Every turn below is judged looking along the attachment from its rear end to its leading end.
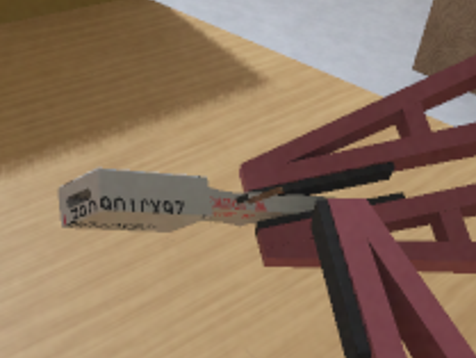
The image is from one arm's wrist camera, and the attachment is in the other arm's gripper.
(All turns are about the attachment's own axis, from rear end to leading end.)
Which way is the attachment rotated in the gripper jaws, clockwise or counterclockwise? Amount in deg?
8° counterclockwise
